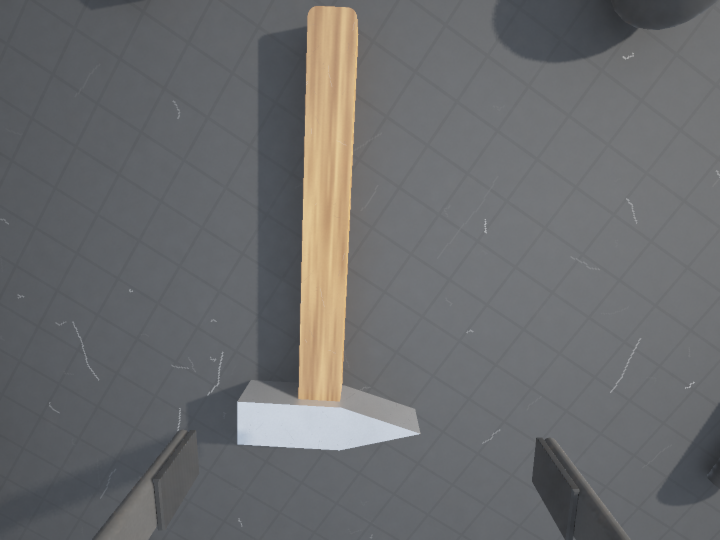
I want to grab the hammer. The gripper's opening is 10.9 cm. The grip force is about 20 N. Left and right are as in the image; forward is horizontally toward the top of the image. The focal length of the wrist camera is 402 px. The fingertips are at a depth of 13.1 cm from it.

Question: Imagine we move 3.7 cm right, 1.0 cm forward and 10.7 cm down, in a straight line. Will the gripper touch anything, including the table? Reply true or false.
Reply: true
